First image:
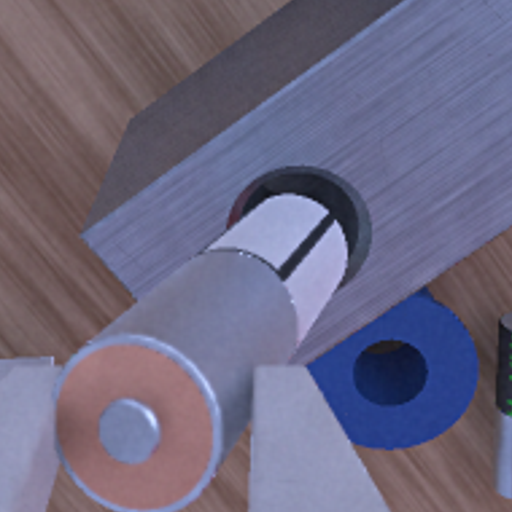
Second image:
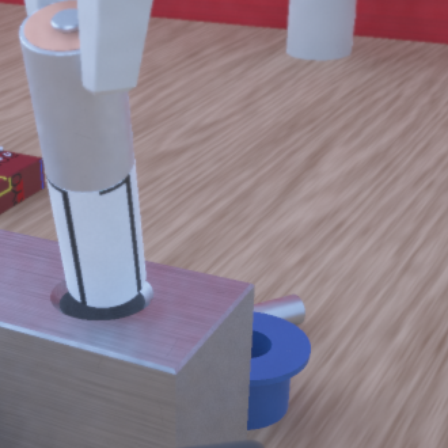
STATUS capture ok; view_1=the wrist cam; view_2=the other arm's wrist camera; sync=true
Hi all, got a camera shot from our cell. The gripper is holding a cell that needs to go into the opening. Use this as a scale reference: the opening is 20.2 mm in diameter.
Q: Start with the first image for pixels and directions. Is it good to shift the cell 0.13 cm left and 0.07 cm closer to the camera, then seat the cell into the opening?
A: Not yet. That move goes the wrong way. Swing the cell's back end 14.3° right and 11.6° farther from the camera, pivoting on its tip. Move the cell 0.13 cm right and 0.07 cm closer to the camera. Then guide it straight in.
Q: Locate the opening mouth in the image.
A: [299, 233]
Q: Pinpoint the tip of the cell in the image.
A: [291, 250]
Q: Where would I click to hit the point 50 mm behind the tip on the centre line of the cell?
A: [185, 368]
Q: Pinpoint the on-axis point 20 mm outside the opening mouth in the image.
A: [302, 294]
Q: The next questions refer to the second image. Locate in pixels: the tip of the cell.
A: [106, 279]
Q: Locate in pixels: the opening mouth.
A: [101, 294]
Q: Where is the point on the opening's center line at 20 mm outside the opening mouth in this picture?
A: [98, 215]
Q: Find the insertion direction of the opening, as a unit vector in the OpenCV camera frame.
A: [0.05, 0.85, 0.52]
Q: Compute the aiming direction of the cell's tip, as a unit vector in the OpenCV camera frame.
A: [0.12, 0.65, 0.75]
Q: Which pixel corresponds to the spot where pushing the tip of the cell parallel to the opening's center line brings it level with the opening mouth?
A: [106, 296]
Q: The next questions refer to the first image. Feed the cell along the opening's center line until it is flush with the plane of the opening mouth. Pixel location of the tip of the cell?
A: [291, 237]
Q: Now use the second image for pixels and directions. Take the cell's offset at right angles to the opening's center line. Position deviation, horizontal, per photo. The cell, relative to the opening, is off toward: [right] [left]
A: Right
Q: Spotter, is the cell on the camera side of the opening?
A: Yes
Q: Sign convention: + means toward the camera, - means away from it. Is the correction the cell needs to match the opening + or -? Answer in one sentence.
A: The correction is -.
